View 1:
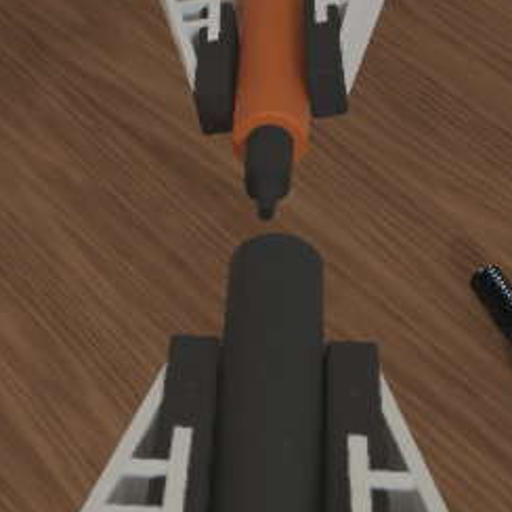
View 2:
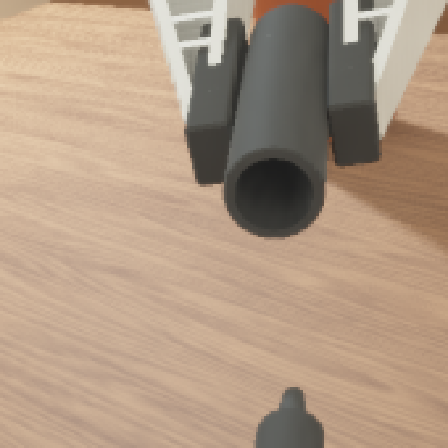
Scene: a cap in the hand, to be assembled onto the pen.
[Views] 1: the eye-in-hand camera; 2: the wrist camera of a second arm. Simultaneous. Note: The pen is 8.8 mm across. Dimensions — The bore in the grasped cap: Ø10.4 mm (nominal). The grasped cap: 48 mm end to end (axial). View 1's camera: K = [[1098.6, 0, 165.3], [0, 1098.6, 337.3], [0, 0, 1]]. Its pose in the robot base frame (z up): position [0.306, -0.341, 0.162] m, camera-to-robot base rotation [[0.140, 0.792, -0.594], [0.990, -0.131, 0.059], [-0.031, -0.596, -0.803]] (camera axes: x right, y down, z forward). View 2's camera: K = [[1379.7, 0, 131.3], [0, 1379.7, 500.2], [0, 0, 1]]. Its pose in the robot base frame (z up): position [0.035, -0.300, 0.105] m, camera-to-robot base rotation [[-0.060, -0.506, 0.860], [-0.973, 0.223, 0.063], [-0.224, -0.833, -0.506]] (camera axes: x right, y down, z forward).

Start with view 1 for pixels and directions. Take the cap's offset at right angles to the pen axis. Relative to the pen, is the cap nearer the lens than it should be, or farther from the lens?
Nearer
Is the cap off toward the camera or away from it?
toward
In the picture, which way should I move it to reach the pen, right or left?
left
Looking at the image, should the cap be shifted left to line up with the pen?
Yes
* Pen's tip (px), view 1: (265, 214)
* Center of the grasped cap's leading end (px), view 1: (276, 267)
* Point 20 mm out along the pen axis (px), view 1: (261, 297)
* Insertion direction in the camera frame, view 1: [0.10, -0.72, 0.69]
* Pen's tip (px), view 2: (293, 395)
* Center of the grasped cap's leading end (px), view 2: (273, 194)
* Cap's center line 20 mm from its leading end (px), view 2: (281, 126)
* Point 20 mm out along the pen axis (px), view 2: (300, 306)
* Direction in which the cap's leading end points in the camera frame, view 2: [-0.14, 0.65, -0.75]
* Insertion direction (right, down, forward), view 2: [-0.14, 0.65, -0.75]
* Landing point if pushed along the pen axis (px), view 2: (259, 308)
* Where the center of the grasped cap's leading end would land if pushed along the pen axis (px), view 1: (280, 151)
